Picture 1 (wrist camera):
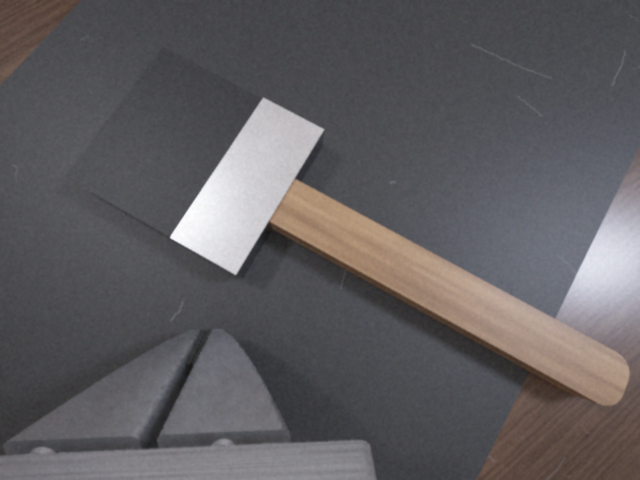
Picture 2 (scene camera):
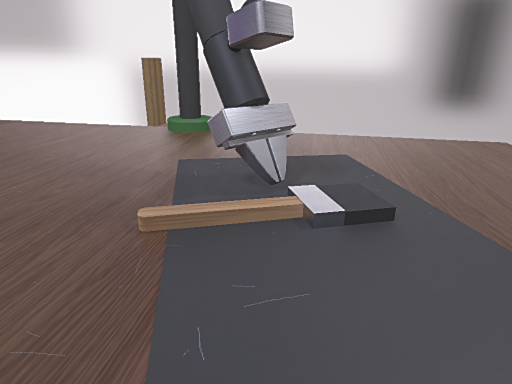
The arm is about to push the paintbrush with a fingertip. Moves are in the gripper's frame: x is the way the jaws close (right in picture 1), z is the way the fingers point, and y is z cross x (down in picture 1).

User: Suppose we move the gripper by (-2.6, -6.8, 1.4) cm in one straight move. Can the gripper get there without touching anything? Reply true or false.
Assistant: true

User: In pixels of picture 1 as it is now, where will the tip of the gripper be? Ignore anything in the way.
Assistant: (104, 126)

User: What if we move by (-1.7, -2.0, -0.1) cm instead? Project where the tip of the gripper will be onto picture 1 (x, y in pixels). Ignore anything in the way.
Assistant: (143, 290)
